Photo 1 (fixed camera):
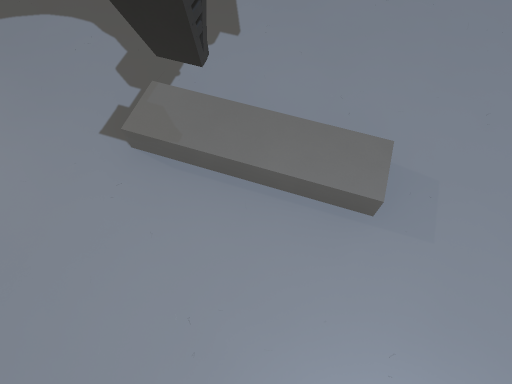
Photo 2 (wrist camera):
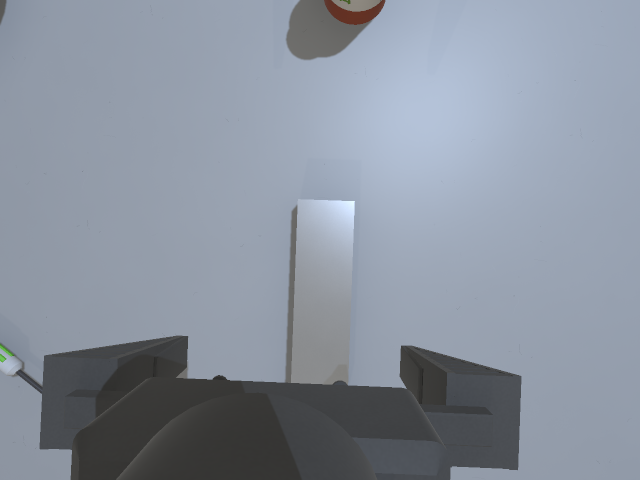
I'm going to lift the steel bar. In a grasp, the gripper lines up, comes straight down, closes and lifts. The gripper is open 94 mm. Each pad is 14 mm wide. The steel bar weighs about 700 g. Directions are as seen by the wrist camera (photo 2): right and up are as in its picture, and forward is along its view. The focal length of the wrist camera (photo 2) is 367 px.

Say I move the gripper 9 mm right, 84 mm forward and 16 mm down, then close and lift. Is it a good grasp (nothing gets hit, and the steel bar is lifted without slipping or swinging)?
Yes

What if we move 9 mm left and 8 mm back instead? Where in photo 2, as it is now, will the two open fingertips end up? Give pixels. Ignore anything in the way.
(161, 357) and (383, 366)

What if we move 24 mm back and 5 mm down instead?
(164, 384) and (413, 395)

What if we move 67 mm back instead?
(95, 430) and (456, 446)

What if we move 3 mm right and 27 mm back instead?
(168, 374) and (423, 385)

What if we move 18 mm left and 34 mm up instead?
(146, 275) and (358, 284)

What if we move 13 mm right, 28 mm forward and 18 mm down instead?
(231, 369) and (412, 377)

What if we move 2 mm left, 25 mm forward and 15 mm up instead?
(201, 307) and (385, 315)
